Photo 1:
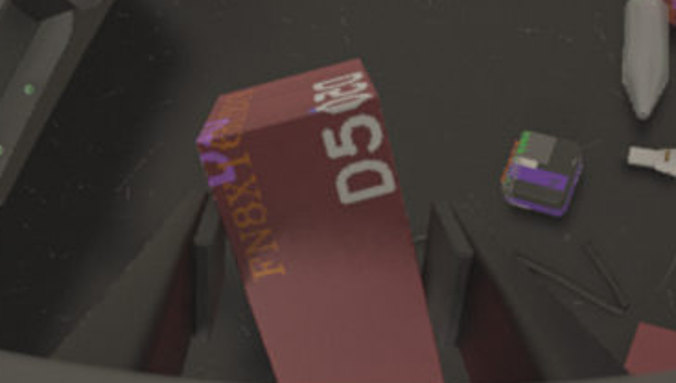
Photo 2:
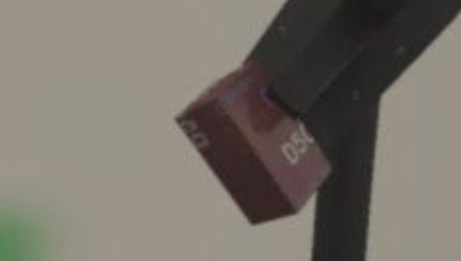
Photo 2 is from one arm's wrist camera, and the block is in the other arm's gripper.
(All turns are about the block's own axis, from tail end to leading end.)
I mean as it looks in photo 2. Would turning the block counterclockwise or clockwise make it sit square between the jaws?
Counterclockwise

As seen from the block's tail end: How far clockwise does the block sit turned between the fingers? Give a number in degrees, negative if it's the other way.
-18.7

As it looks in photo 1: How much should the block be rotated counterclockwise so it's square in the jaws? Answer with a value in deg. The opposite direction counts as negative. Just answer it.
-18.7

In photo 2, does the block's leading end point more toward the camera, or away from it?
Toward

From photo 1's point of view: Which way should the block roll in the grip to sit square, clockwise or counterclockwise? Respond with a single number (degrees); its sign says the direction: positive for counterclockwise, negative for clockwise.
-18.7
